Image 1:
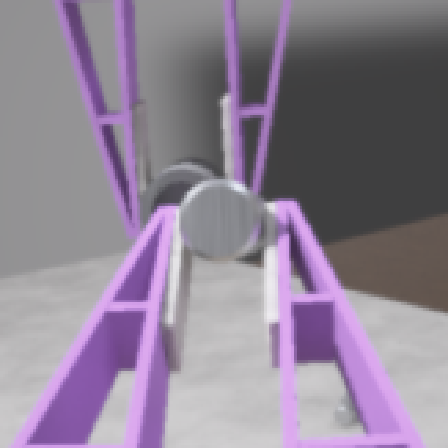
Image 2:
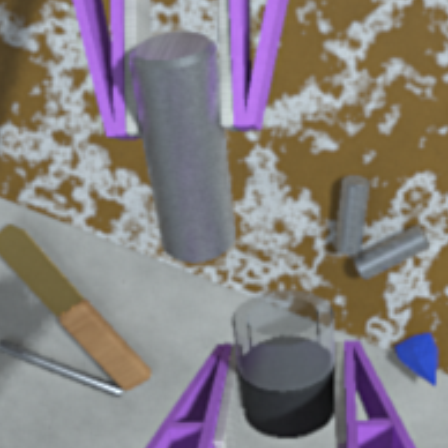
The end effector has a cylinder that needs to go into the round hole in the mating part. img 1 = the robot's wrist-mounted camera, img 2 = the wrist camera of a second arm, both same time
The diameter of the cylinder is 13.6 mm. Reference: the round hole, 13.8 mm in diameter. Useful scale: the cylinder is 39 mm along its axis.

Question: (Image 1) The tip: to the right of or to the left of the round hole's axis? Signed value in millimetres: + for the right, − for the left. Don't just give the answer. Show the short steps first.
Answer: Tip at (239, 222), round hole at (181, 212)
Gap along the axis ≈ 16.4 mm
Pushed straight in, it lands at (244, 209)
Its miss has a component of 63.1 px to the right
Scale that way ≈ 4.43 px/mm
Offset = 63.1 / 4.43 = 14.2 mm
Answer: 14.2
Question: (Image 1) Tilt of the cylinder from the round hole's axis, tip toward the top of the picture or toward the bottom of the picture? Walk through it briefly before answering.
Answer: Tip at (239, 222)
30 mm back along its center line: (224, 221)
If it were straight, that would be at (229, 254)
The difference has a component of 32.8 px toward the top of the picture
At about 5.74 px/mm, that's 32.8 / 5.74 = 5.7 mm
Its back end leans asin(5.7 / 30) = 11° that way, so its tip points toward the bottom of the picture
Answer: down
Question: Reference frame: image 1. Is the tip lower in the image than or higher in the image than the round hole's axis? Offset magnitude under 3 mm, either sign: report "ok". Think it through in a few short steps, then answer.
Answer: Tip at (239, 222), round hole at (181, 212)
Gap along the axis ≈ 16.4 mm
Pushed straight in, it lands at (244, 209)
Its miss has a component of 3.0 px toward the top of the picture
Scale that way ≈ 4.39 px/mm
Offset = 3.0 / 4.39 = 0.7 mm
Answer: ok
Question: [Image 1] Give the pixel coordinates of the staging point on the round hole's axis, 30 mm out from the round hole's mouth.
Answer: (161, 239)
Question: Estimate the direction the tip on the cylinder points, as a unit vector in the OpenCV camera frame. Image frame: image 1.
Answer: [0.03, 0.05, 1.00]
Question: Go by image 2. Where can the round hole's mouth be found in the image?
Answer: (282, 316)
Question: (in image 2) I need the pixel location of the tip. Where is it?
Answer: (199, 242)
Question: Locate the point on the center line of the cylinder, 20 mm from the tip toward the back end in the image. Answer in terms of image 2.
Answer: (185, 148)
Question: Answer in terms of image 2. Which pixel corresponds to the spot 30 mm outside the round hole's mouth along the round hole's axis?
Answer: (272, 169)
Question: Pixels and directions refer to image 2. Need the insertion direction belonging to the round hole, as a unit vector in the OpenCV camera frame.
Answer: [0.01, 0.82, 0.57]
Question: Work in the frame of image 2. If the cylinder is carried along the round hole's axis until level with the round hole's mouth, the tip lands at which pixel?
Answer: (209, 318)
